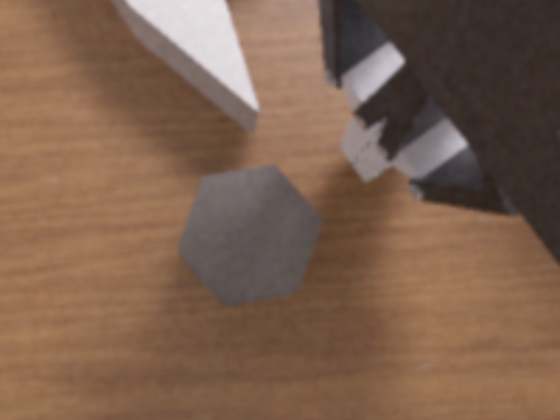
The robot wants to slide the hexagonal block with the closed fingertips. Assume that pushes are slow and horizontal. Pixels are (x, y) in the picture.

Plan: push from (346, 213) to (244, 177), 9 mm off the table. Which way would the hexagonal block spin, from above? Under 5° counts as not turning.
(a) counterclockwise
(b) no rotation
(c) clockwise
a
